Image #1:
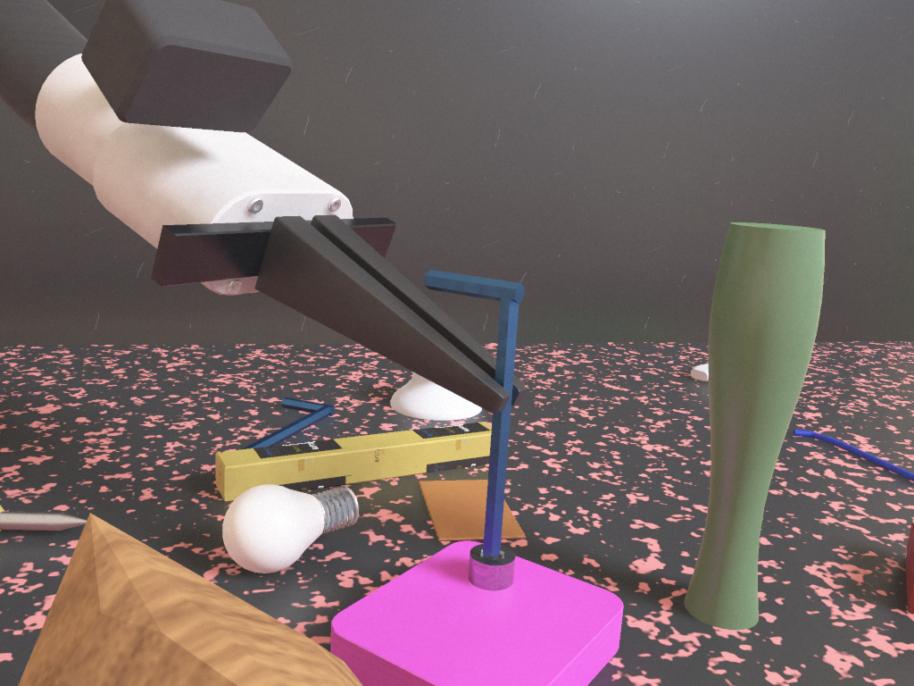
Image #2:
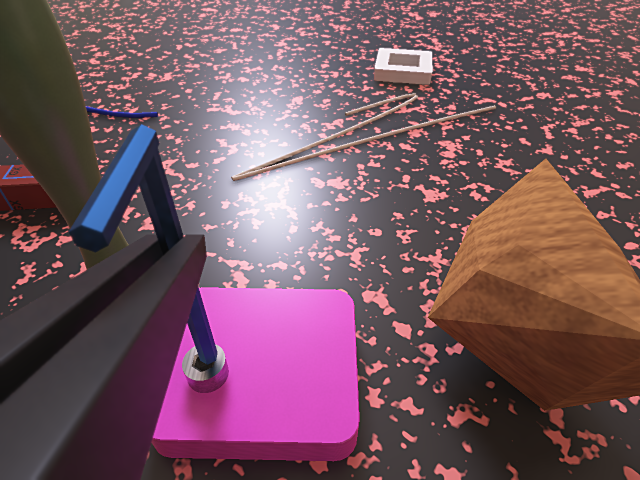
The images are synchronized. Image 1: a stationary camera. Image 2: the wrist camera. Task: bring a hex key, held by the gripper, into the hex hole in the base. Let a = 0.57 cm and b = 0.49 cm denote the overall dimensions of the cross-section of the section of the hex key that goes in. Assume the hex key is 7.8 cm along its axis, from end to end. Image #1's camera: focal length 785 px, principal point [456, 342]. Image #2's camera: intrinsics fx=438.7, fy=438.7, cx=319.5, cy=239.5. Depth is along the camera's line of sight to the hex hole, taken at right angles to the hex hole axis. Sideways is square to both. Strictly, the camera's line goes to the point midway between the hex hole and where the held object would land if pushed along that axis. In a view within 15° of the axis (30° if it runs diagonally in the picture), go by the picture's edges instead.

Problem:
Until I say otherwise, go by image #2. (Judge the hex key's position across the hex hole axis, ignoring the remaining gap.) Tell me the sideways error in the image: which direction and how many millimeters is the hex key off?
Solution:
Right, 1.9 mm
